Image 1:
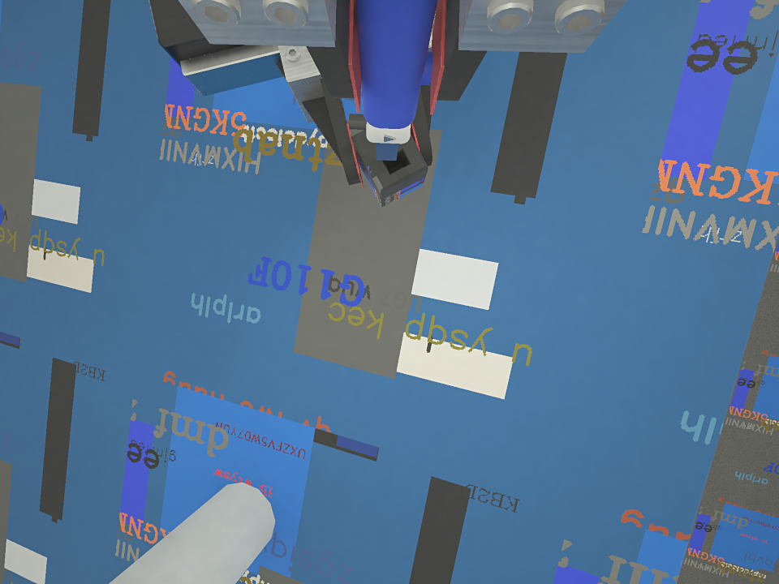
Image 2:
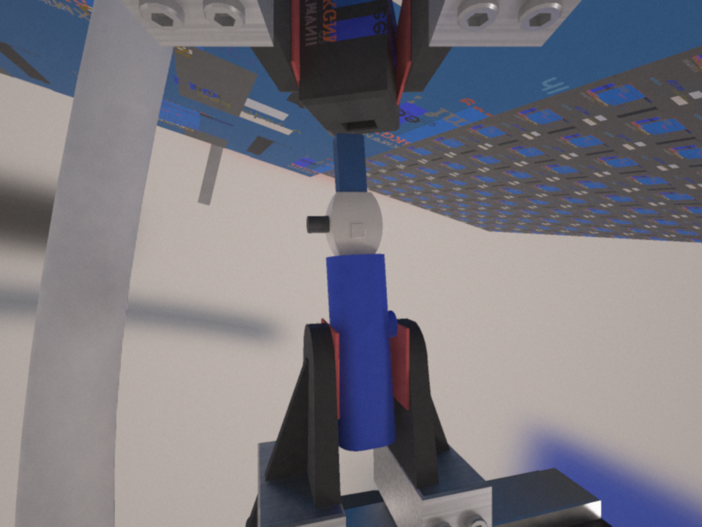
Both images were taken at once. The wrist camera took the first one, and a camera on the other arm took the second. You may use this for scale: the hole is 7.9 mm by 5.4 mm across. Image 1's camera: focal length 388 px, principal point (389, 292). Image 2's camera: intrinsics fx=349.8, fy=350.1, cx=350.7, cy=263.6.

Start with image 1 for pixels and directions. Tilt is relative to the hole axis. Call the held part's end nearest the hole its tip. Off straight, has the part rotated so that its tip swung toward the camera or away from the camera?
Toward the camera
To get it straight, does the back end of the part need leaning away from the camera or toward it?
Toward the camera
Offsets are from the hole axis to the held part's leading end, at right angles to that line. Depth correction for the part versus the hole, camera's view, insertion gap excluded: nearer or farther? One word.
nearer
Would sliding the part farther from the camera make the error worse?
Yes
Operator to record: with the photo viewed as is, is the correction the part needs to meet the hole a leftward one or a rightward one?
Rightward
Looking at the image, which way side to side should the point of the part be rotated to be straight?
Right
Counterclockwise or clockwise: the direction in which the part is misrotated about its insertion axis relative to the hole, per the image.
clockwise
